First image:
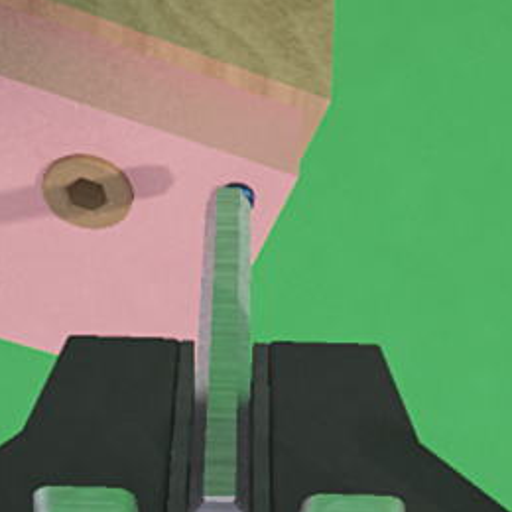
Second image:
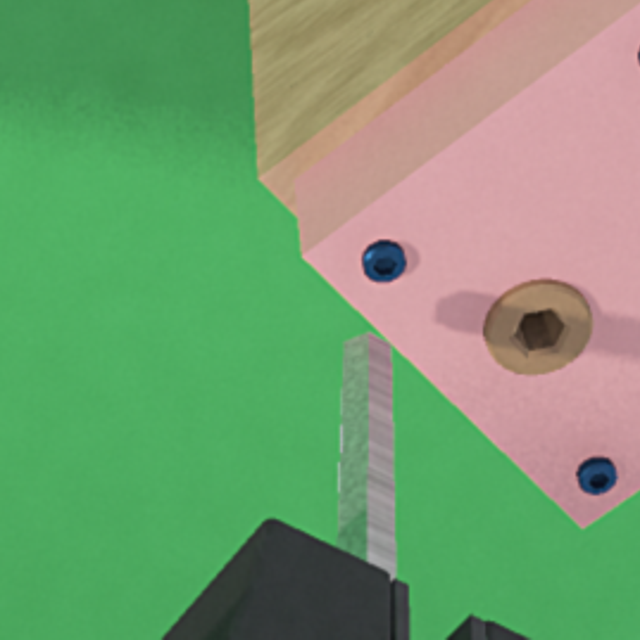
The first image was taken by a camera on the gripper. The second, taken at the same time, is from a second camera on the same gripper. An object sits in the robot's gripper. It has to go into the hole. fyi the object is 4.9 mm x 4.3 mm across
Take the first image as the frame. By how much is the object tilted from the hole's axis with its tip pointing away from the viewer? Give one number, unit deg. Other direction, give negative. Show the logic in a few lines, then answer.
If it were straight, the object would be seen about 41° from end-on
It's seen about 34° from end-on
Its tail end leans 41 - 34 = 7° toward the viewer, so its tip points away from the viewer
So: 7
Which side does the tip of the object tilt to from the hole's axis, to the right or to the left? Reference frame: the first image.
left
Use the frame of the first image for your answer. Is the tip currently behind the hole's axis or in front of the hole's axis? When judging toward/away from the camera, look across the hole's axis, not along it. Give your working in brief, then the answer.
The first image: tip at [228, 202], hole at [86, 197]
The second image: tip at [367, 351], hole at [540, 333]
Let g be the gap along the axis, d the offset away from the first image's camera, and s the offset to the right in the first image
s ≈ 15.9 mm
In the first image it looks -4.0 mm out along the axis: 0.67 g + 0.74 d - 0.07 s = -4.0
In the second image it looks -3.7 mm out along the axis: 0.66 g - 0.33 d - 0.67 s = -3.7
Solving: g = 5.9 mm, d = -9.3 mm
So: in front
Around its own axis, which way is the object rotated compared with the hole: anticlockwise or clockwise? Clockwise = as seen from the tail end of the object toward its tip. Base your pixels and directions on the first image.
anticlockwise
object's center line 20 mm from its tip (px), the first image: [224, 322]
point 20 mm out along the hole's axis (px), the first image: [51, 319]
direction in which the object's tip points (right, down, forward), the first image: [0.02, -0.67, 0.74]
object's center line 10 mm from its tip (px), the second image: [366, 438]
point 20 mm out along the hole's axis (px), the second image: [600, 493]
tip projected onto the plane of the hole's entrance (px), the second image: [359, 308]
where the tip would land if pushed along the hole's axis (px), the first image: [232, 167]
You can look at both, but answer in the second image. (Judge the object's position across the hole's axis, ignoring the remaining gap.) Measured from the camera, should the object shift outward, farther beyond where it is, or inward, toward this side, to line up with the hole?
Outward
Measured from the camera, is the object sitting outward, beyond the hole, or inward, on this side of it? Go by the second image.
Inward
